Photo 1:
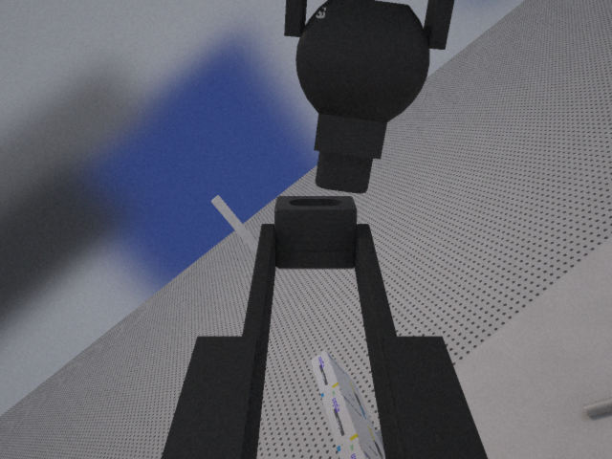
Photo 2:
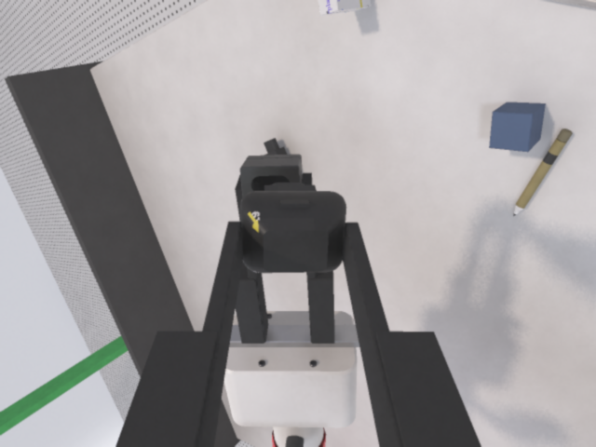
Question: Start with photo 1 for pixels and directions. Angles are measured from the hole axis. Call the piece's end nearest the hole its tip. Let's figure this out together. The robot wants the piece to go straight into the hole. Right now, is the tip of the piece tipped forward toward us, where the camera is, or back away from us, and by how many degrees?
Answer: Back away from us, 2 degrees.

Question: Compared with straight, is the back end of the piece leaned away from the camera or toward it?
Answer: Toward the camera

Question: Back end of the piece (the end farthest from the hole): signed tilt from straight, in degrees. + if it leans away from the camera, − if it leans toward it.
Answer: -2°

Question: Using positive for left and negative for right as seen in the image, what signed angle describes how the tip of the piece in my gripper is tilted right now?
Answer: 7°

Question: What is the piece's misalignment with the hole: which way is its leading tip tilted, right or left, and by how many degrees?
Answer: Left, 7 degrees

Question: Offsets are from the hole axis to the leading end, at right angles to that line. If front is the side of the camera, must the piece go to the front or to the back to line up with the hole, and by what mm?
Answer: To the back, 1.0 mm.

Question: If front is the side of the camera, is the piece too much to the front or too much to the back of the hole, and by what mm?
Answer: Too much to the front, 1.0 mm.

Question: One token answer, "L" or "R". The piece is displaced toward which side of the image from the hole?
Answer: R

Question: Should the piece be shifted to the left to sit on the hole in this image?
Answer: Yes

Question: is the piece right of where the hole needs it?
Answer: yes
